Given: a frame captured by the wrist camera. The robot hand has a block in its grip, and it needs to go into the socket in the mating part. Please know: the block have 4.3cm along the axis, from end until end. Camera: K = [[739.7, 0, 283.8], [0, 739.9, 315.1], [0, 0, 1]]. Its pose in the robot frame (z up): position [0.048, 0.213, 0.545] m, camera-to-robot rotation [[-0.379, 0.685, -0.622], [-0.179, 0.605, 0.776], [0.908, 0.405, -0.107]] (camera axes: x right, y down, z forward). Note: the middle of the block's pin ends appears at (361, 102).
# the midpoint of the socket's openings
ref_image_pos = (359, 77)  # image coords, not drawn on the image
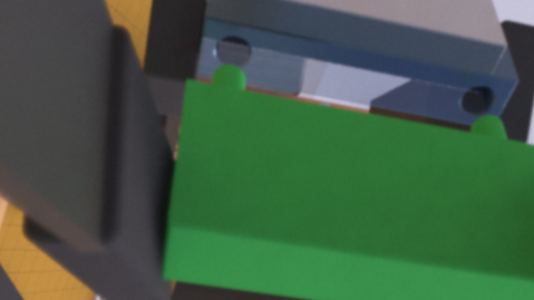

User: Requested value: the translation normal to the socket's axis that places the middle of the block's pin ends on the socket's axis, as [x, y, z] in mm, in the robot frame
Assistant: [-0.2, 1.2, 0.4]

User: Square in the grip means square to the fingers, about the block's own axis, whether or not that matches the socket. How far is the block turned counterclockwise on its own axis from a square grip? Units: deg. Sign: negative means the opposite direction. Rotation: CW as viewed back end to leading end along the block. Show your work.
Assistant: Across its leading end, its midline runs from (213, 73) to (499, 128)
Square in the fingers, that would run from (211, 100) to (510, 104)
So it's rolled about 12° clockwise
=> -12

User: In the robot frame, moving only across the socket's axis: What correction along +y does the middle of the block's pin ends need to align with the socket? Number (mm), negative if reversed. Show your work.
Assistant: Move right ≈ 0.1 mm, along [-0.36, -0.35, 0.86]
Move to the far side ≈ 1.3 mm, along [-0.13, 0.94, 0.32]
y: 0.1 × -0.35 + 1.3 × 0.94 = 1.2 mm
=> 1.2

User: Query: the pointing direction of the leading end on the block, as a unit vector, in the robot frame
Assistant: [-0.92, 0.00, -0.39]

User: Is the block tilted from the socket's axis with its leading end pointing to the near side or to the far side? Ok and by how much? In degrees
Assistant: 0 degrees

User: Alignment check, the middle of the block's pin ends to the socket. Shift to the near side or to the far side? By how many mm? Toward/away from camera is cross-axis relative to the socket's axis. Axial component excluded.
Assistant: far side, 1.3 mm

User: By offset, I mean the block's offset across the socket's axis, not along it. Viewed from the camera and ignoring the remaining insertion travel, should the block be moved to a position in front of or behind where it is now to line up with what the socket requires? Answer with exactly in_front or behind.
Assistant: behind

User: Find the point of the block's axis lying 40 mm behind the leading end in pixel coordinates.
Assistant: (380, 270)

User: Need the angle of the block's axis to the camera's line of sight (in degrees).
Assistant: 36 degrees

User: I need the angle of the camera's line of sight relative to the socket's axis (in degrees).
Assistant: 35 degrees

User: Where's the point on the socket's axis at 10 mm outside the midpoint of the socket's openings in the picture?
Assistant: (362, 110)

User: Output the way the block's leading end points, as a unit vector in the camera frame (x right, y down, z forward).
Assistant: [0.00, -0.79, 0.62]

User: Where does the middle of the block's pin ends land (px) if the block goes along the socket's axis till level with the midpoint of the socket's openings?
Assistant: (358, 71)
